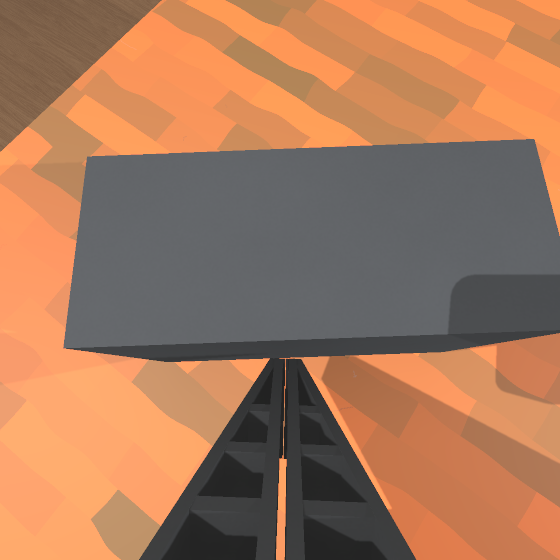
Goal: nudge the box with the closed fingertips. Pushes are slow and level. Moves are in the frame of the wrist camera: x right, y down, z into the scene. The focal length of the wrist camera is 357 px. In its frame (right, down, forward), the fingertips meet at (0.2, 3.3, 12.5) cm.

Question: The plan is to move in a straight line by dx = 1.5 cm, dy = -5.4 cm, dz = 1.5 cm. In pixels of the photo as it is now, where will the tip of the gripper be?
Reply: (324, 225)

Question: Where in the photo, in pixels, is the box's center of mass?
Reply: (306, 277)

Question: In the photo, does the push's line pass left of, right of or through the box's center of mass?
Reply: Through it

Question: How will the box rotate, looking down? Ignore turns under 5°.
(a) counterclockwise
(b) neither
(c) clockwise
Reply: b

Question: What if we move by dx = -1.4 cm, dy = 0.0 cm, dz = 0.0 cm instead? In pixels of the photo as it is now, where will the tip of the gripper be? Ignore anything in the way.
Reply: (246, 372)

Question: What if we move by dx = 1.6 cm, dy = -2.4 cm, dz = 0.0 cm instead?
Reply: (330, 305)
